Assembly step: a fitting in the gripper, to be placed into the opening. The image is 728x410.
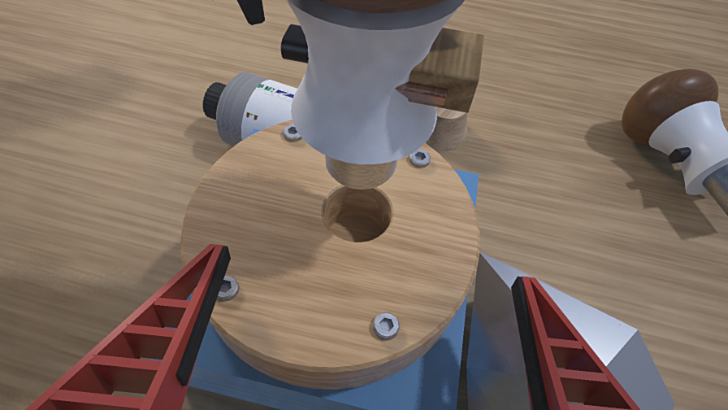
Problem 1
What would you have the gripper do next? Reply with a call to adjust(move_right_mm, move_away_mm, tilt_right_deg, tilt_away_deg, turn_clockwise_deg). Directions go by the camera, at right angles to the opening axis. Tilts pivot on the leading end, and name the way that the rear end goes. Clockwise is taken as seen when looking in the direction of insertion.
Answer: adjust(-0.1, 0.0, 0, 0, 0)

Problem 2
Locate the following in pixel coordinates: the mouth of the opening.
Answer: (357, 211)

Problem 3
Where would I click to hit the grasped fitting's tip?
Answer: (360, 162)

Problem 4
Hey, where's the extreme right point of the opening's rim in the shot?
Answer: (391, 213)

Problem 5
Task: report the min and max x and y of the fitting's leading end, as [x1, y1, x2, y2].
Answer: [327, 137, 394, 189]

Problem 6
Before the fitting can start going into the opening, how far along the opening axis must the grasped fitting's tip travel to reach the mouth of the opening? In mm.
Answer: 22.2 mm

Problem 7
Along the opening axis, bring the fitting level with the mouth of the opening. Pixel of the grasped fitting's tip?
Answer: (357, 211)
